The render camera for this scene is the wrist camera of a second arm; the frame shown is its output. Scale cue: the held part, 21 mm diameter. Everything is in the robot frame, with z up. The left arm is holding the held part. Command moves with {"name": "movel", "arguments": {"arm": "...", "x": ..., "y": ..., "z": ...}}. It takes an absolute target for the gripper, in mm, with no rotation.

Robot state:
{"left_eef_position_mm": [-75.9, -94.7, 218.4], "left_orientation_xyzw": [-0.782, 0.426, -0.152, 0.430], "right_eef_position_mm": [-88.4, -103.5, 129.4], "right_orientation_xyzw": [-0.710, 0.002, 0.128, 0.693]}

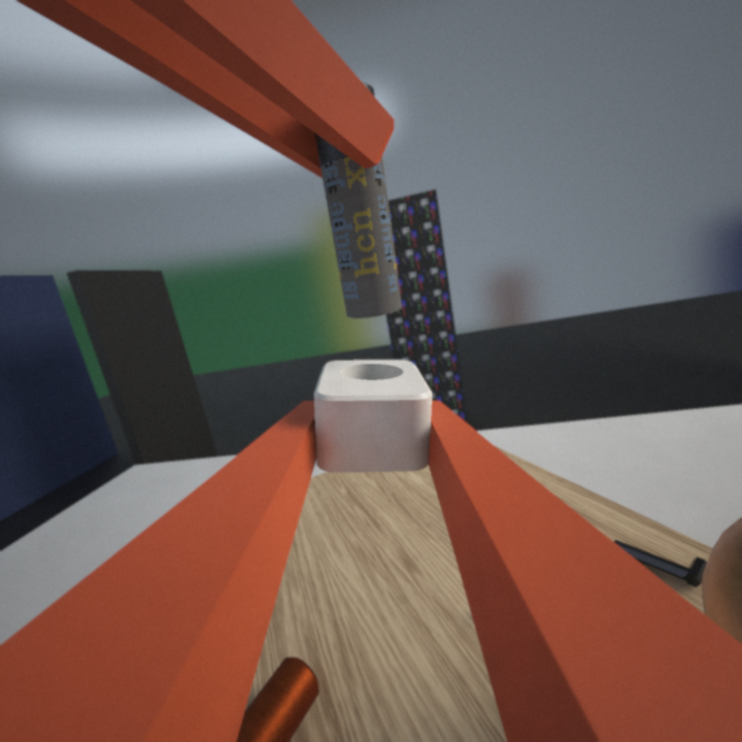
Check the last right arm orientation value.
[-0.710, 0.002, 0.128, 0.693]

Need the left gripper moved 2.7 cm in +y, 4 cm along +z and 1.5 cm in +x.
{"name": "movel", "arguments": {"arm": "left", "x": -60.9, "y": -67.7, "z": 258.4}}
